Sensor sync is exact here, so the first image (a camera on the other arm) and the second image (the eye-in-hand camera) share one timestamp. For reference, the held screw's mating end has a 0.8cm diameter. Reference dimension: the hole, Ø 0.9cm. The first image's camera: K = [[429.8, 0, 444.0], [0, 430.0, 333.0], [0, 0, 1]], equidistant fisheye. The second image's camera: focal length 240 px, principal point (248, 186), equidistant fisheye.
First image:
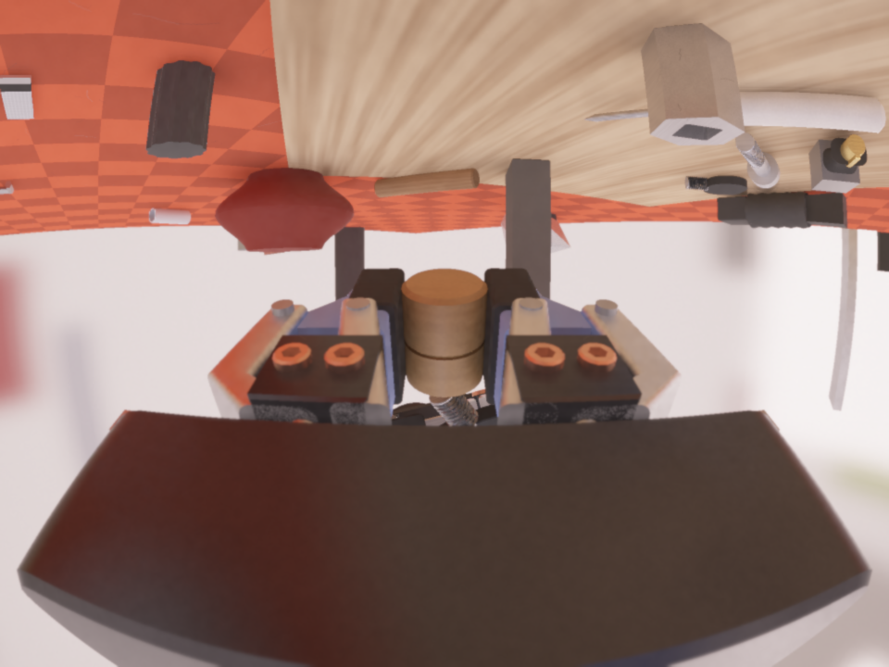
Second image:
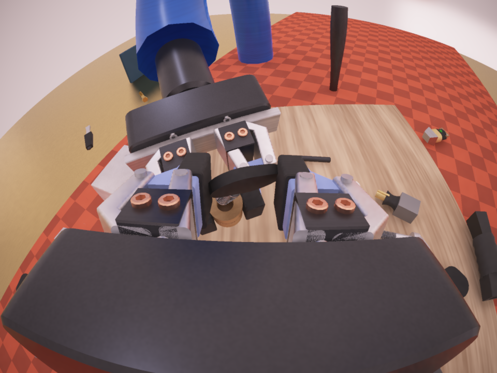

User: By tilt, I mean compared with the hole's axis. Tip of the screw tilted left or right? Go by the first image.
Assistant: Left

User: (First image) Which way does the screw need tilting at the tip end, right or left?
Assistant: Right

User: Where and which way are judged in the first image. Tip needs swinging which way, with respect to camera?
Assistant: Away from the camera.

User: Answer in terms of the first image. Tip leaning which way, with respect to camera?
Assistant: Toward the camera.

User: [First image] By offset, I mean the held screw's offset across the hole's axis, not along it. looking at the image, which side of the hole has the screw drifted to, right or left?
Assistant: left

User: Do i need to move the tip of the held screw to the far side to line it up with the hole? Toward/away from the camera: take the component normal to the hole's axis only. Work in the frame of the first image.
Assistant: Yes

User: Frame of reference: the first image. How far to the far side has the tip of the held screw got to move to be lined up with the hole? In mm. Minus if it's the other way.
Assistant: 2
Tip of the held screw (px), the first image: (441, 391)
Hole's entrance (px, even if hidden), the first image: (444, 373)
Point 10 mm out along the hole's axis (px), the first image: (444, 404)
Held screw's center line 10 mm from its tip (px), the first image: (460, 416)
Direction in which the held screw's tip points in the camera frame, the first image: [-0.49, -0.70, -0.52]
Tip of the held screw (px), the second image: (222, 198)
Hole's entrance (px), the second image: (225, 203)
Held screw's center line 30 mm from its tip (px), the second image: (253, 175)
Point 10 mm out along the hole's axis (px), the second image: (223, 198)
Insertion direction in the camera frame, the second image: [-0.03, 0.31, 0.95]
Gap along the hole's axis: 4 mm
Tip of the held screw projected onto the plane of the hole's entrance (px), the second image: (222, 200)
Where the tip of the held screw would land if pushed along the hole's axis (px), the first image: (441, 378)
